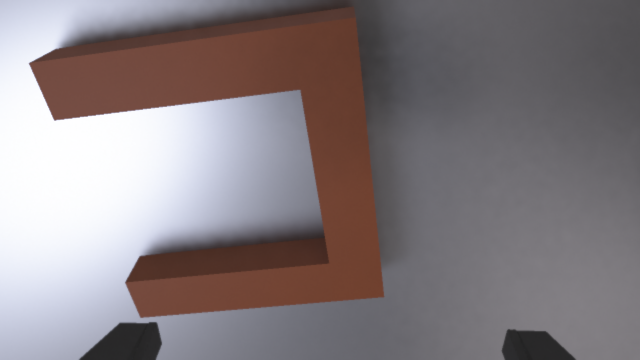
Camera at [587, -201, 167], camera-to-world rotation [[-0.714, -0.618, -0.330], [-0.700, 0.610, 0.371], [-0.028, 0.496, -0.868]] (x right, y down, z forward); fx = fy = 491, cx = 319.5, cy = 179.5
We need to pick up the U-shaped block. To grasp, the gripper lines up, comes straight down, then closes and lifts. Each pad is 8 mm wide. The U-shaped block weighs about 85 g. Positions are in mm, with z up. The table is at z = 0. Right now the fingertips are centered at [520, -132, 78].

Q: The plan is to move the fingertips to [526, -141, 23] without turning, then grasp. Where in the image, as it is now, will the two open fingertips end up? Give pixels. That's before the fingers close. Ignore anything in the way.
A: [212, 186] and [467, 189]

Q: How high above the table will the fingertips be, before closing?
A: 23 mm

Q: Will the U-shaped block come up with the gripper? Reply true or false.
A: false

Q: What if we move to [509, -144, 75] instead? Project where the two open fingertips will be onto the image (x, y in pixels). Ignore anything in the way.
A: [227, 320] and [564, 327]

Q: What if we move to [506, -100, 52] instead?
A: [162, 340] and [422, 346]
